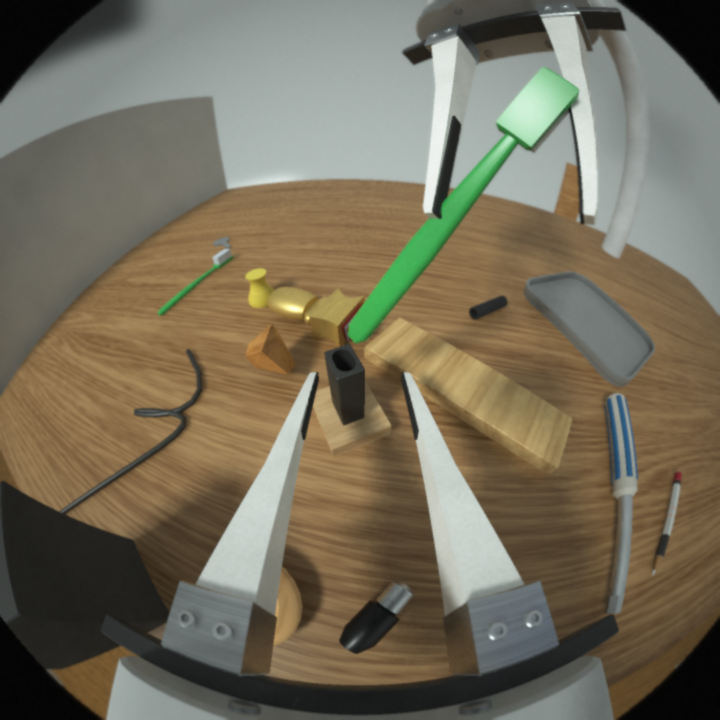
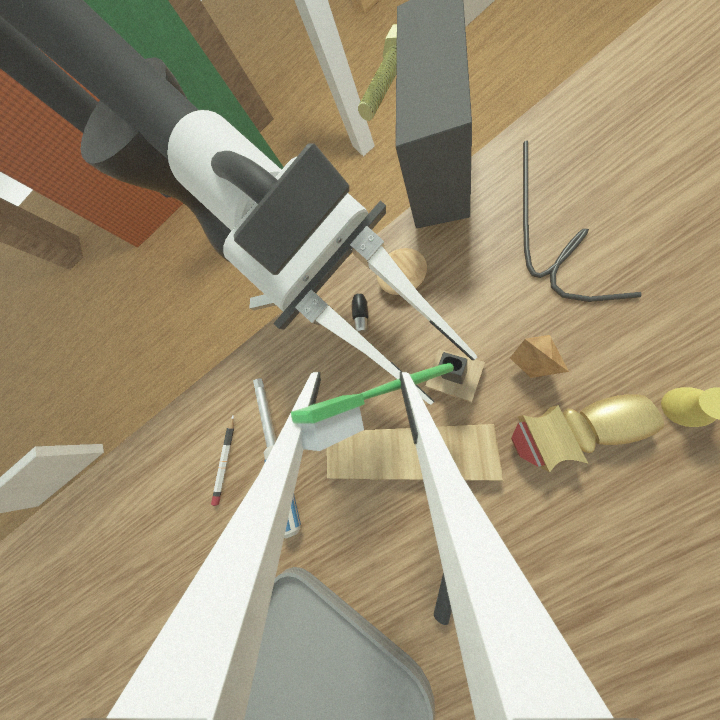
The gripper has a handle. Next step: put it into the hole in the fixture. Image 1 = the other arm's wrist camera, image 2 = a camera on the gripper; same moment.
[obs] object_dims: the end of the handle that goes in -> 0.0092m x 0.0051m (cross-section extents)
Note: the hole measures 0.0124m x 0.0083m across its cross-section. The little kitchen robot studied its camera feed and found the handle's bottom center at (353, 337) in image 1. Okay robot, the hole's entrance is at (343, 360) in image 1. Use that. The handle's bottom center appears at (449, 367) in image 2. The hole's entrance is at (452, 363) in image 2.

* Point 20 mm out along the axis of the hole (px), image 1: (340, 322)
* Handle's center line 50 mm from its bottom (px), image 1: (435, 233)
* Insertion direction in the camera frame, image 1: [0.01, 0.66, 0.75]
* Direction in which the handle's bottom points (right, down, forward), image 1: [-0.47, 0.55, 0.69]
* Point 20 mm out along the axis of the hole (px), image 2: (450, 356)
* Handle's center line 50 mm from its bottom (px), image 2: (405, 382)
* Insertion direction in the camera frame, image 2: [0.35, 0.23, 0.91]
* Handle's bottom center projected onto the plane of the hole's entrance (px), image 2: (449, 370)
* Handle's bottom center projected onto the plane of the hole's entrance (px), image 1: (354, 356)

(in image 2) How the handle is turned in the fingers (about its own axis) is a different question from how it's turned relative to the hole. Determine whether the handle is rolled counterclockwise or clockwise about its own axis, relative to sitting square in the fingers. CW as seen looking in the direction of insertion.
Counterclockwise

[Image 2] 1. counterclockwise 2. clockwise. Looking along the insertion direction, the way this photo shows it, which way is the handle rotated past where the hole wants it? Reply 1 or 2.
1

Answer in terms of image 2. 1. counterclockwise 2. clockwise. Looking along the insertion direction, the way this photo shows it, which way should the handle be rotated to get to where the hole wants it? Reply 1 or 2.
2

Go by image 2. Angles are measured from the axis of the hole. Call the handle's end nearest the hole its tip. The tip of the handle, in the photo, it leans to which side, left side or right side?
right

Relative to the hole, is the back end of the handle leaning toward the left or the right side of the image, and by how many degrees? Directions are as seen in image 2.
Toward the left side, 22 degrees

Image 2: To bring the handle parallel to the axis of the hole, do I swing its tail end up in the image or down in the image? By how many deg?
Up, 18 degrees

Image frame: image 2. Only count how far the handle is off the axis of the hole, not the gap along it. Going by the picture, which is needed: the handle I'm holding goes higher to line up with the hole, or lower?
higher

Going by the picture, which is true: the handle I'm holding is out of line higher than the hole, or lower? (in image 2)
lower

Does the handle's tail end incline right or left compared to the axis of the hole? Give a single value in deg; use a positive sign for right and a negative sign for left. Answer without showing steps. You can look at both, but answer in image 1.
29

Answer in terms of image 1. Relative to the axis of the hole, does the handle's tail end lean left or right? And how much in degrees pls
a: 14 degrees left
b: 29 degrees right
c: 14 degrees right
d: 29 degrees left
b
